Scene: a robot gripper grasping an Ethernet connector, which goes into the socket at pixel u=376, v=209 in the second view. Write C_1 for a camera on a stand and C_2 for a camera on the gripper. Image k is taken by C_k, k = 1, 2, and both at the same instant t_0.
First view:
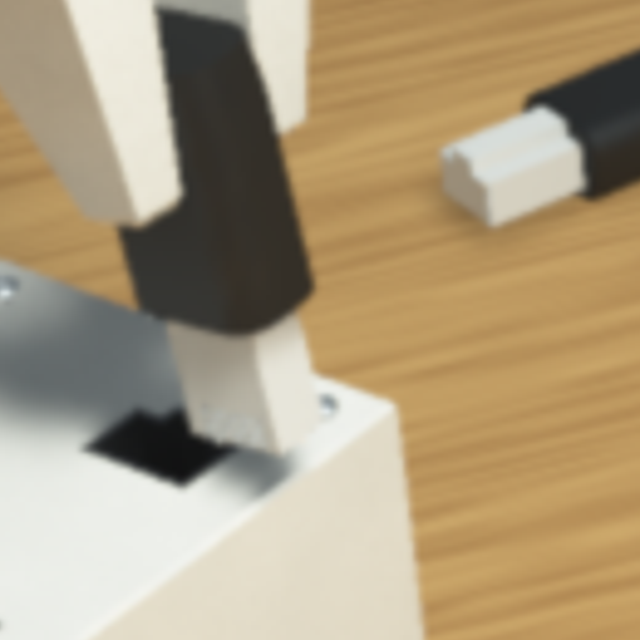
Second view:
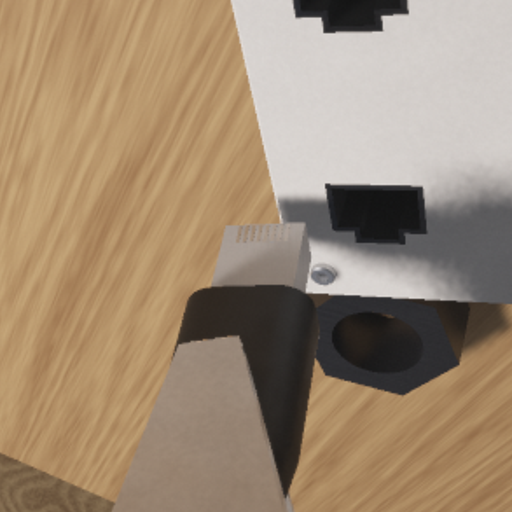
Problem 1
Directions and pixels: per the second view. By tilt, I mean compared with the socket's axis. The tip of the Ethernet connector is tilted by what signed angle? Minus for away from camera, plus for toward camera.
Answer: -4°
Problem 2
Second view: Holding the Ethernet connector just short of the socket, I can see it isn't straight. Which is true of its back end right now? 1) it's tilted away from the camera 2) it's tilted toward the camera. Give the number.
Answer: 2
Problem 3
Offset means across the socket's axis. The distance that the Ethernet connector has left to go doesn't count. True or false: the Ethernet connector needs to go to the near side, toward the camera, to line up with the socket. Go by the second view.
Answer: True
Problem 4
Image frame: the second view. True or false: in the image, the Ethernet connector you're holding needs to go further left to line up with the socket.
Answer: False
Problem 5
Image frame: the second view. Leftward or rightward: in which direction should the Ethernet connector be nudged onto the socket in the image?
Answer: Rightward
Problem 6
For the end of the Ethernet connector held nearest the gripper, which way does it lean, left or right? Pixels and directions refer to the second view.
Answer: right
